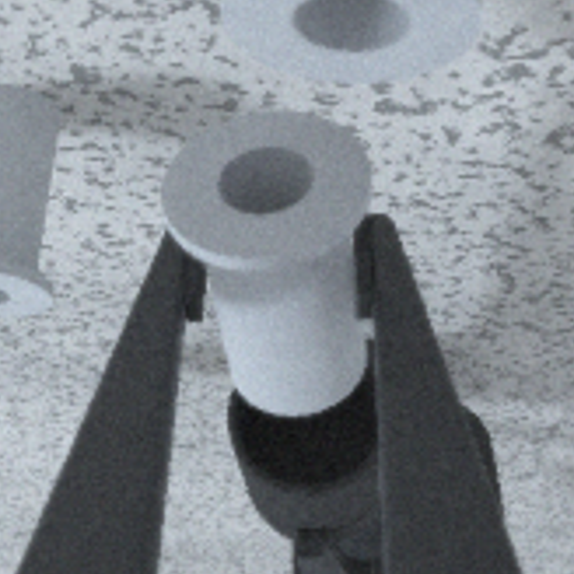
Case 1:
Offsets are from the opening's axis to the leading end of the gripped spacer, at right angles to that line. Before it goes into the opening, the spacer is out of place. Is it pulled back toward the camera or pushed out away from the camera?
Pushed out
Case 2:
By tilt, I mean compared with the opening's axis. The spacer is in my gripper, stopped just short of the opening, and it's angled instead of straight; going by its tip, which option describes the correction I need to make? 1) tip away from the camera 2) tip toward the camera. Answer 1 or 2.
1
